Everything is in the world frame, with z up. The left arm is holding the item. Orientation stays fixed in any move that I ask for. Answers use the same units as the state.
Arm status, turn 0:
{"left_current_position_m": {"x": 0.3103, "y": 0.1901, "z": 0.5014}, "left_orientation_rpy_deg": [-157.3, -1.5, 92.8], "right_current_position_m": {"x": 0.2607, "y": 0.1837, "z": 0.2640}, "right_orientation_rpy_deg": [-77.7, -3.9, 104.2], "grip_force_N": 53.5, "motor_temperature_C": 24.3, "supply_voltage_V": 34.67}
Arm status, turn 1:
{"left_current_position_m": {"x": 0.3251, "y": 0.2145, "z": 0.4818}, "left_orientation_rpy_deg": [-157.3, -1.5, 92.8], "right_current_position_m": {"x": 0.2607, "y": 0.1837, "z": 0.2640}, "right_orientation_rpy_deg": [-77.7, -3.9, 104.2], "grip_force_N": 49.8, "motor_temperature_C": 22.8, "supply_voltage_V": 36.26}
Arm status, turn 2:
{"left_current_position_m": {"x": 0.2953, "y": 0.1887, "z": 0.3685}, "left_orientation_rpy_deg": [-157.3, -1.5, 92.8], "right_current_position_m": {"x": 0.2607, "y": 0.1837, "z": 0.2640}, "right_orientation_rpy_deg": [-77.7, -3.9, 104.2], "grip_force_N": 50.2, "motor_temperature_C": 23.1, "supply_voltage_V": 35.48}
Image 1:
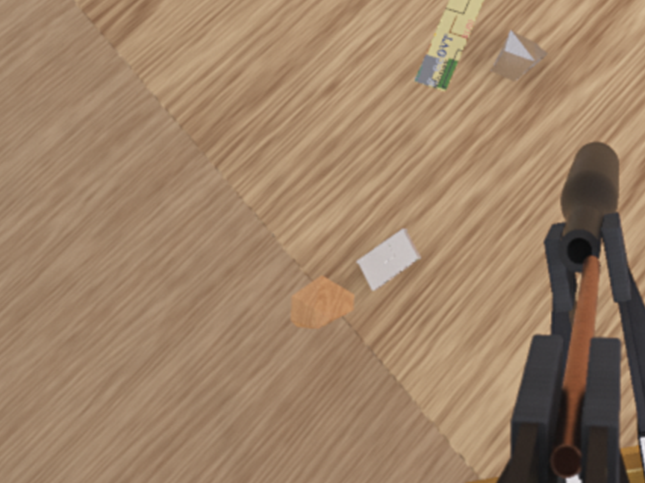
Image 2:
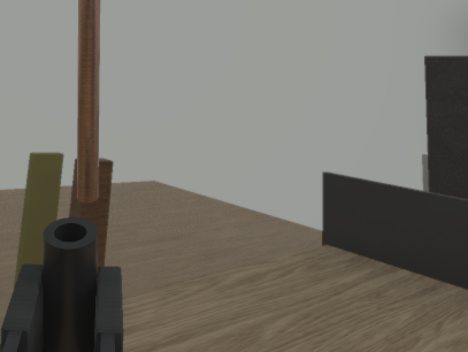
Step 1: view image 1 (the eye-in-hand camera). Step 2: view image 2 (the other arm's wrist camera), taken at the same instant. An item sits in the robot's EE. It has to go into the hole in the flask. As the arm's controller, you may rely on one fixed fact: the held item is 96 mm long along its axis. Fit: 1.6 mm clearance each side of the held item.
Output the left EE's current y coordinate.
0.1887
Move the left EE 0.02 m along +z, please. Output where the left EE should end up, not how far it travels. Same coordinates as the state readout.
{"x": 0.2953, "y": 0.1887, "z": 0.3885}
